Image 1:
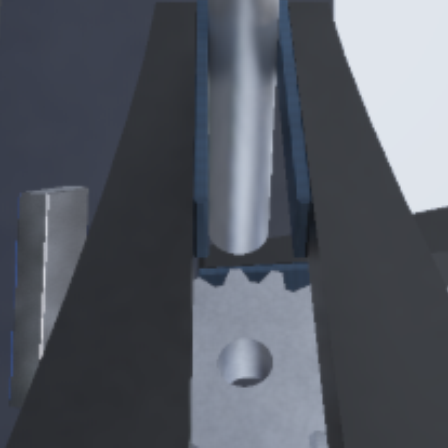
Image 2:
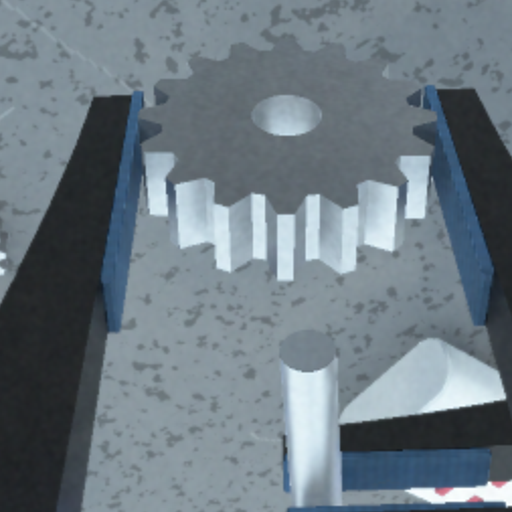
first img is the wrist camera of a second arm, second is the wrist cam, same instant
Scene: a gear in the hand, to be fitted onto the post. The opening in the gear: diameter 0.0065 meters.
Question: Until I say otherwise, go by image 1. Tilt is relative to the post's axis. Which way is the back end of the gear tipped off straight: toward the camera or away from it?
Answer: The back end is tipped toward the camera.
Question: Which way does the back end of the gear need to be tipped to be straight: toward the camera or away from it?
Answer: The back end needs to be tipped away from the camera.
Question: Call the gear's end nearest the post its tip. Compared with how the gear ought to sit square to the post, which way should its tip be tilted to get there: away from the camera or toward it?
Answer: Toward it
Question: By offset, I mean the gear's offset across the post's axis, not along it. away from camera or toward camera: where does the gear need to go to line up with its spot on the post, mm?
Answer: toward camera, 1.1 mm
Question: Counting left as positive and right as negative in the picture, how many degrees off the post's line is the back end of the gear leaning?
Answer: -4.0°
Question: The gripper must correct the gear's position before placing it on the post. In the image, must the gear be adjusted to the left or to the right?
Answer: To the left
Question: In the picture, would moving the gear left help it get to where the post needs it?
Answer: Yes
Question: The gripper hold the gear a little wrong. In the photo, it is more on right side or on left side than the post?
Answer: Right side
